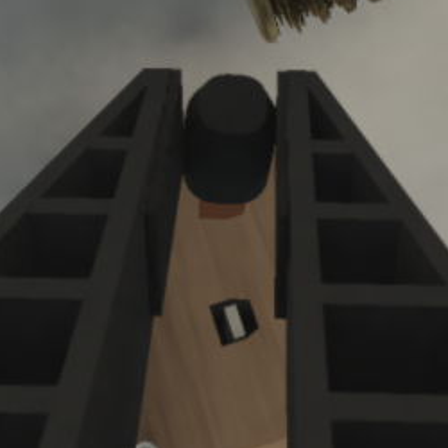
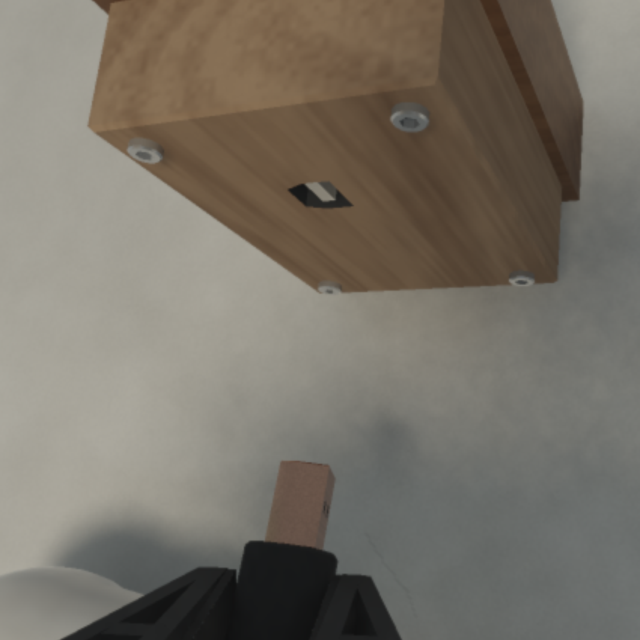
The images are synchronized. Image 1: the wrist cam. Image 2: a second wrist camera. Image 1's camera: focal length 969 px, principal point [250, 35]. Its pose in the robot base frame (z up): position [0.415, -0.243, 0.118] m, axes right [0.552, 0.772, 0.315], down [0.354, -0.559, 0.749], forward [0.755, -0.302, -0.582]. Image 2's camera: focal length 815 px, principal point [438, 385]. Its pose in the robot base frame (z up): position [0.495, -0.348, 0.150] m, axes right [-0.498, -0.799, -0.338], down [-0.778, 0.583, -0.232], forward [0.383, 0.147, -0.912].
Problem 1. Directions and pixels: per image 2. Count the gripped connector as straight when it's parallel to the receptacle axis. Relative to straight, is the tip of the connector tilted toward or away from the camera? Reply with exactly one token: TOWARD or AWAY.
AWAY
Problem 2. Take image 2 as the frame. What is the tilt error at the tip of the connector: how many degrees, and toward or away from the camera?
5.1° away from the camera
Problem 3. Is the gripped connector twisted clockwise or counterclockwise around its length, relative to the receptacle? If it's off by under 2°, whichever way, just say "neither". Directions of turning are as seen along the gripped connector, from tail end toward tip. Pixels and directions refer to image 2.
clockwise
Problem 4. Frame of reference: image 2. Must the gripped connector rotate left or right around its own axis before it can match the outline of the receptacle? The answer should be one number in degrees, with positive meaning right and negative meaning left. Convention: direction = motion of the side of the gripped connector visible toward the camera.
-19.8
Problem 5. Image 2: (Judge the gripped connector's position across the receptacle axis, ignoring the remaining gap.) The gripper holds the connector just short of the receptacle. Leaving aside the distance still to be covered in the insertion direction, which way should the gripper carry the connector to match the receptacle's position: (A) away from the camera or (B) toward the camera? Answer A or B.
B
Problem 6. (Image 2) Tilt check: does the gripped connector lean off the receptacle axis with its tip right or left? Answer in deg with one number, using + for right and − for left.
4.2
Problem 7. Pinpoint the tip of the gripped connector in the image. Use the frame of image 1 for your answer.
[222, 196]
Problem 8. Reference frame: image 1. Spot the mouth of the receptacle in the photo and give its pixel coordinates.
[234, 319]
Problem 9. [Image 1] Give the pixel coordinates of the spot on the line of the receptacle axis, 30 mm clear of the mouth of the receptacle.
[235, 250]
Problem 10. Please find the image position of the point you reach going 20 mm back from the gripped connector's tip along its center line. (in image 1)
[228, 142]
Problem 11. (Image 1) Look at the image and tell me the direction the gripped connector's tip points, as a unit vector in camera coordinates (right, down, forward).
[-0.07, 0.53, 0.84]
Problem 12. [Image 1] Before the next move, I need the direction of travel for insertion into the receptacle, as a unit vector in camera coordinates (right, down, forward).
[-0.02, 0.62, 0.79]
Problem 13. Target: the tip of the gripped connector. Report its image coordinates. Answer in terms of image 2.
[308, 467]
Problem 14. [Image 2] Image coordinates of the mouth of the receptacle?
[319, 196]
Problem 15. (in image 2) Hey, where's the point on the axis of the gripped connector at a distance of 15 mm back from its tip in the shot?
[289, 570]
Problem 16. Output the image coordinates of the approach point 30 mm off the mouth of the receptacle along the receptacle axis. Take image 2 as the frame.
[296, 386]
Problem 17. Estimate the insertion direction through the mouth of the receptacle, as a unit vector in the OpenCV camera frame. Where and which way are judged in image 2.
[0.08, -0.97, 0.22]
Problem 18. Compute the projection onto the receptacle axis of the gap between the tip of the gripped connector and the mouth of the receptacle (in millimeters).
41.2
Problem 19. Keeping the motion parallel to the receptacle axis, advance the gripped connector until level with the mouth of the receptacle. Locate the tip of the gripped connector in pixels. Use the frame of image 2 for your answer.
[337, 208]
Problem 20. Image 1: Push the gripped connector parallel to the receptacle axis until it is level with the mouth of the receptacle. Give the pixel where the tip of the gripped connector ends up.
[223, 299]
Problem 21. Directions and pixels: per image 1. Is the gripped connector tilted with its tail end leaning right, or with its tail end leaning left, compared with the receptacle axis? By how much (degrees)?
3.0° right
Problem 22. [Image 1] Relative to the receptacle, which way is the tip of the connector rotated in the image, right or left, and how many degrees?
Left, 3.0 degrees
